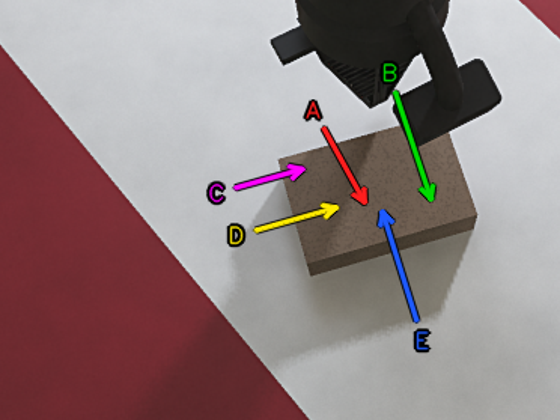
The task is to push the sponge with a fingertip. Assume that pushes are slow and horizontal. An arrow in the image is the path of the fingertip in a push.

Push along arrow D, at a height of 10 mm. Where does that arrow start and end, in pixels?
From [256, 230] to [335, 207]

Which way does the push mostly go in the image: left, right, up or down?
right

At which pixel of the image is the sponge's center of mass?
[376, 194]

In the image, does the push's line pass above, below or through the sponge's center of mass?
Through it

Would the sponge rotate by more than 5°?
No.
